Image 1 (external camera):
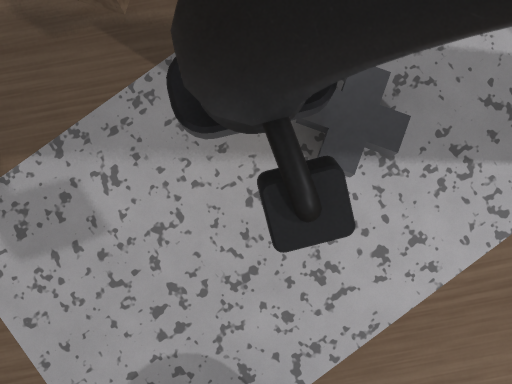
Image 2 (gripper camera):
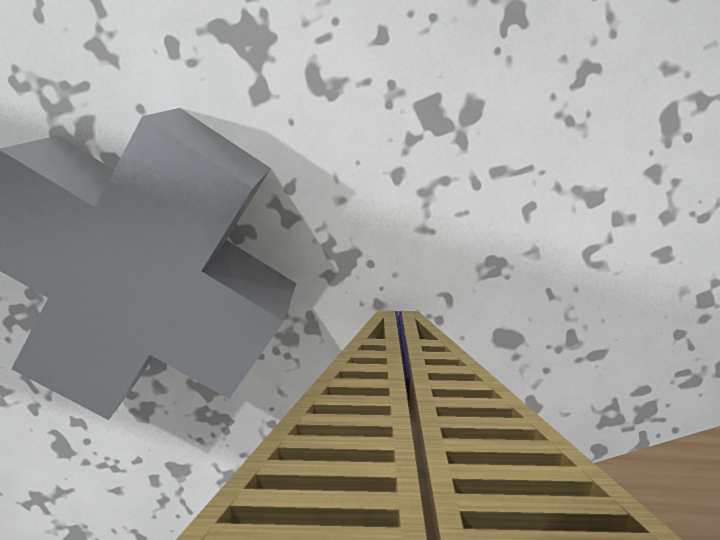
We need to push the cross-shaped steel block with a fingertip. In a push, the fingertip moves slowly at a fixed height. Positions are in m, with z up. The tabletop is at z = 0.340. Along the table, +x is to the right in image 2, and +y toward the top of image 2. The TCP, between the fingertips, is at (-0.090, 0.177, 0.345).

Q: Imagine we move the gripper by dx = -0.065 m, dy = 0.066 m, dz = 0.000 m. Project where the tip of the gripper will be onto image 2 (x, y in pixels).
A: (145, 90)

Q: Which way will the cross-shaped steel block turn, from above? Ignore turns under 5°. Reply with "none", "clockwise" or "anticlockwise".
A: anticlockwise
